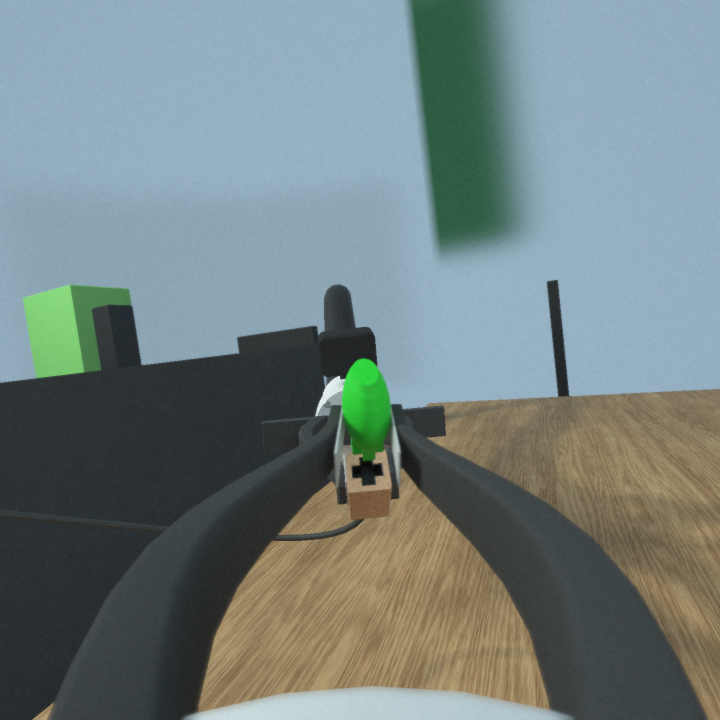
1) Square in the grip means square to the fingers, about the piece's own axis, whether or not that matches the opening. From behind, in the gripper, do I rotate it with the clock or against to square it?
with

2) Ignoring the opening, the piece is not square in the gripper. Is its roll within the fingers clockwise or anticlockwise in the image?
Anticlockwise

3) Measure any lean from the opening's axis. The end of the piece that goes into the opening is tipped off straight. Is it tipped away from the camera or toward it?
toward

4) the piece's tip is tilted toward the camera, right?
yes

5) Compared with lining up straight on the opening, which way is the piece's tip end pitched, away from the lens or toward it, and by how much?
Toward the lens, 11°
